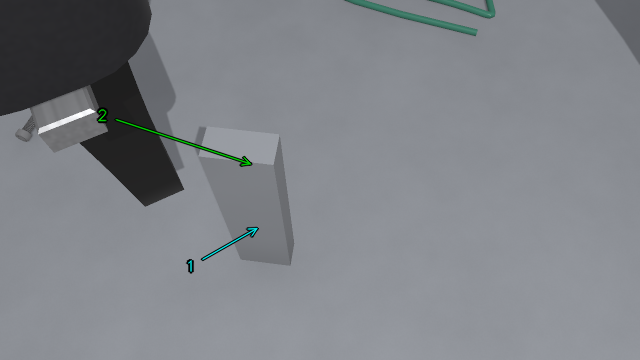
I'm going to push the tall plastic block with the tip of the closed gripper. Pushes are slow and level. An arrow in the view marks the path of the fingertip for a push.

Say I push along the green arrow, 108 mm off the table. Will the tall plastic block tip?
Yes
